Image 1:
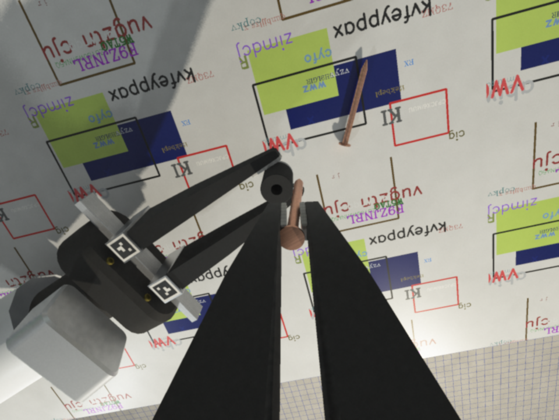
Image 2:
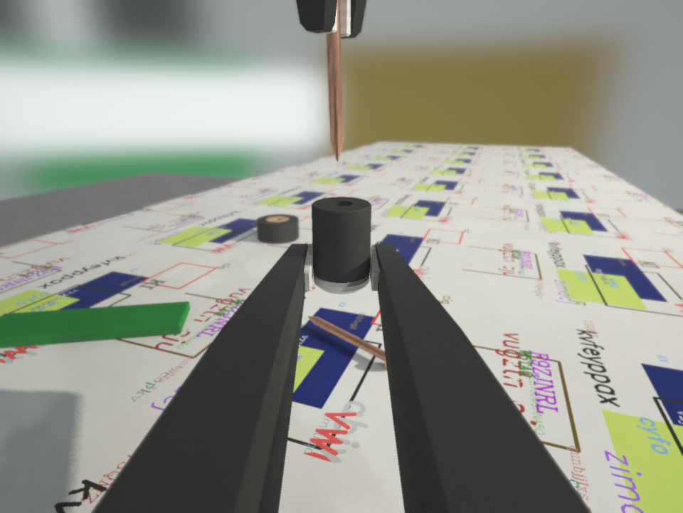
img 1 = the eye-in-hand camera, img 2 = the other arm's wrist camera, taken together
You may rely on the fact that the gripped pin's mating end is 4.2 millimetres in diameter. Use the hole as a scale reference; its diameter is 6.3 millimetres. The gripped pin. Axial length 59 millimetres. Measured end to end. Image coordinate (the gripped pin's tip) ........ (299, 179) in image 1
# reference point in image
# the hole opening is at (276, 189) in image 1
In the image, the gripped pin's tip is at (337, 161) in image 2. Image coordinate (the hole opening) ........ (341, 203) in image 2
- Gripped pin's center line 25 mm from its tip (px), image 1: (296, 198)
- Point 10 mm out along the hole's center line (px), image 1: (275, 196)
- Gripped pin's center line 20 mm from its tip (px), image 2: (335, 93)
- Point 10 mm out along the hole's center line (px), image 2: (341, 169)
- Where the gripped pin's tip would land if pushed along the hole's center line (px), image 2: (337, 191)
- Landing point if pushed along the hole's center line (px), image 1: (299, 172)
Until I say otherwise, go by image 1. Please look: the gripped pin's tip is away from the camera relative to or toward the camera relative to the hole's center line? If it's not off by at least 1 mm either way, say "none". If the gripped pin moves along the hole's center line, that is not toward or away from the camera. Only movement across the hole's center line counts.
Toward
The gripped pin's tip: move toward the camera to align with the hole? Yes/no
No
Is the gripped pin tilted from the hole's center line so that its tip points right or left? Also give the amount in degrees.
3 degrees right
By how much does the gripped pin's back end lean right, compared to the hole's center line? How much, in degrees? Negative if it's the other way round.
-3
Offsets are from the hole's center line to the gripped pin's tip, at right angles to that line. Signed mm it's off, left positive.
-11.5 mm
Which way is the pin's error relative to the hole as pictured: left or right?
Right
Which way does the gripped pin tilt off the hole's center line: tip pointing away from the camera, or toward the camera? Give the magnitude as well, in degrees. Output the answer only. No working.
0 degrees
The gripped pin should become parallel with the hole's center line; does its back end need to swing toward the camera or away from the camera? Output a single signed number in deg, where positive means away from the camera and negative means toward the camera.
0
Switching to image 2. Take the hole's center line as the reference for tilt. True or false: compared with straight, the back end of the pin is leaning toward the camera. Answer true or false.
true
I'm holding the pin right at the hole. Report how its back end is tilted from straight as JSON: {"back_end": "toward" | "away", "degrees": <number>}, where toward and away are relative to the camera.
{"back_end": "toward", "degrees": 3}
